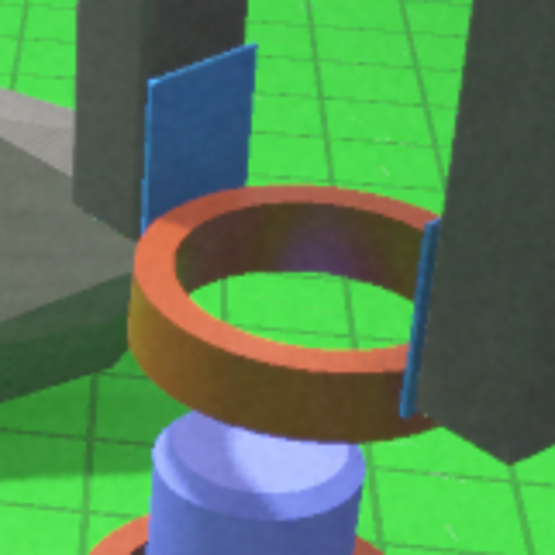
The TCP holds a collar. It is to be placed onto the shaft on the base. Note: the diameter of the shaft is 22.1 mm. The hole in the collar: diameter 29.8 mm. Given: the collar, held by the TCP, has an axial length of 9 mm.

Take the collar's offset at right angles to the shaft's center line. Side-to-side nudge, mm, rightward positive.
-3.8 mm

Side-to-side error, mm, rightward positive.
3.8 mm

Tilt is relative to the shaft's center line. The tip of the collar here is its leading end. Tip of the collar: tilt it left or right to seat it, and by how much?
Right by 2.2°

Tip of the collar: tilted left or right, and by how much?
Left by 2.2°

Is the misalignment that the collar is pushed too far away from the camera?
Yes

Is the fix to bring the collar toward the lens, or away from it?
Toward the lens, 4.5 mm.

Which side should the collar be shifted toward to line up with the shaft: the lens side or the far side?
the lens side
